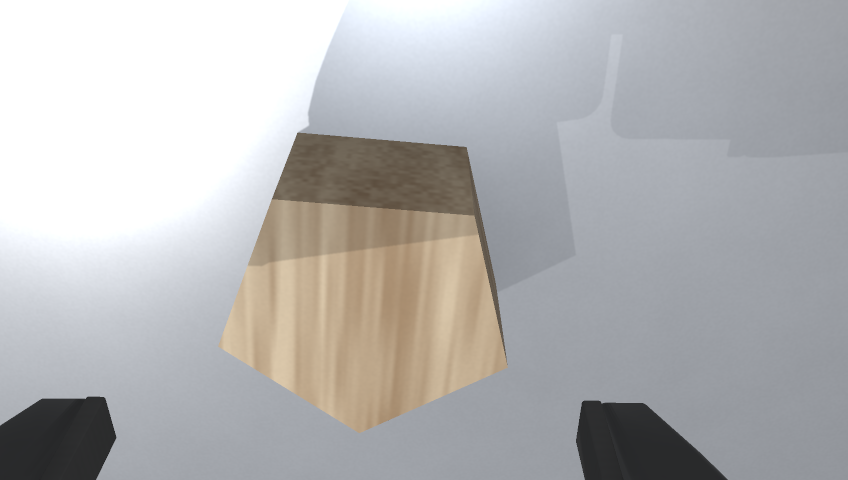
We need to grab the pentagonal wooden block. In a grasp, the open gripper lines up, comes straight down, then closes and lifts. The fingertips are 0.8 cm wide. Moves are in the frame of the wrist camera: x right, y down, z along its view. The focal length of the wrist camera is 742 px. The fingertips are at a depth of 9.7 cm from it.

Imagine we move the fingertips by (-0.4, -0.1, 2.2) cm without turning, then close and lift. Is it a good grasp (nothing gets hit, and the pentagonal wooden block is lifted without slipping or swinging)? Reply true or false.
false

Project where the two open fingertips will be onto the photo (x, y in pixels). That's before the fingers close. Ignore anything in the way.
(144, 376) and (525, 379)

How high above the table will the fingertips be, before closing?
3.5 cm

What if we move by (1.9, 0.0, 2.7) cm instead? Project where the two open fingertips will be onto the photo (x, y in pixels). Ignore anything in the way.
(294, 377) and (658, 380)
